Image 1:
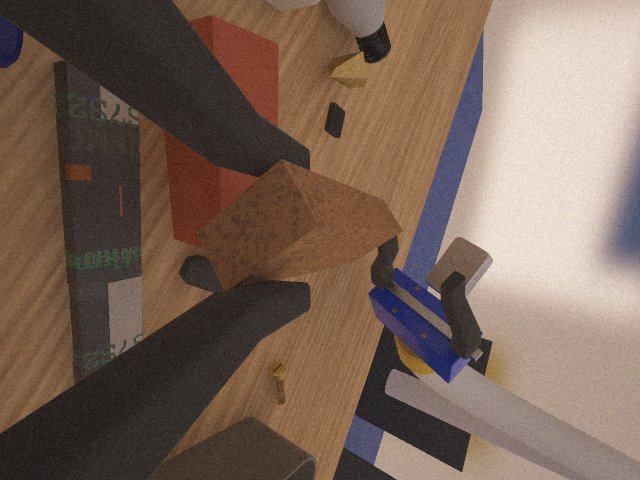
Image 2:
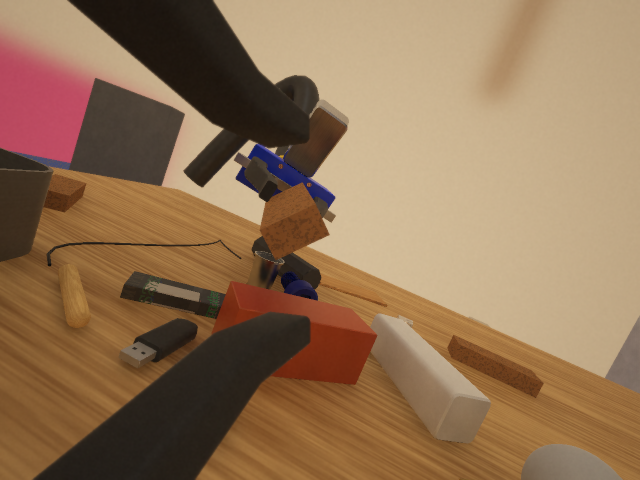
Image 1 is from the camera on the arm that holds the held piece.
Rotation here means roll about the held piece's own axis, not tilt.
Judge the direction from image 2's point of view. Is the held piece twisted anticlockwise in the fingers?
no
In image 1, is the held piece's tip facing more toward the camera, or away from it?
away
